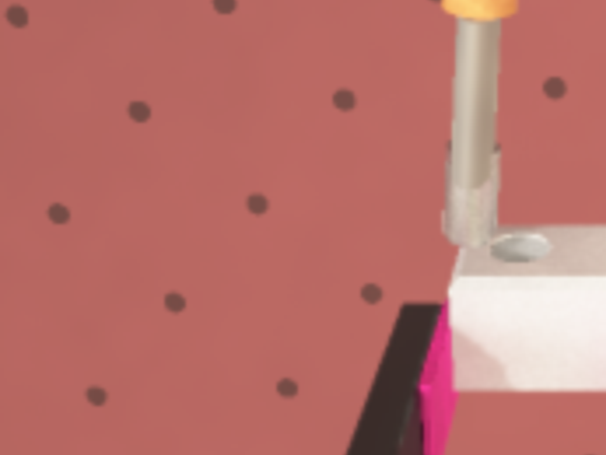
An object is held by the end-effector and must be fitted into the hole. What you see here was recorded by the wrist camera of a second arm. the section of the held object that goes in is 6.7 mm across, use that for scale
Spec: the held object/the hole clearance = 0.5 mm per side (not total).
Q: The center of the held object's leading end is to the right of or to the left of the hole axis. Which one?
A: left

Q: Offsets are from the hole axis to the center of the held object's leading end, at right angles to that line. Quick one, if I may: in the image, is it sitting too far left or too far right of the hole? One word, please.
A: left

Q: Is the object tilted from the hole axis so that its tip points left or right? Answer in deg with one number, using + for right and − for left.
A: -5

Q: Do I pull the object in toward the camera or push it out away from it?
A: Push it out away from the camera, 3.2 mm.

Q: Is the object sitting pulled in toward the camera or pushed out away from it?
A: Pulled in toward the camera, 3.2 mm.
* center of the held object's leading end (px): (469, 236)
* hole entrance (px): (519, 247)
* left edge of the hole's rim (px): (490, 249)
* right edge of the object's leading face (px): (491, 237)
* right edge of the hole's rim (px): (548, 246)
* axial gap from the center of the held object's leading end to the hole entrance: 3.6 mm
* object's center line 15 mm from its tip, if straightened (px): (464, 127)
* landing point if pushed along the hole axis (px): (470, 261)
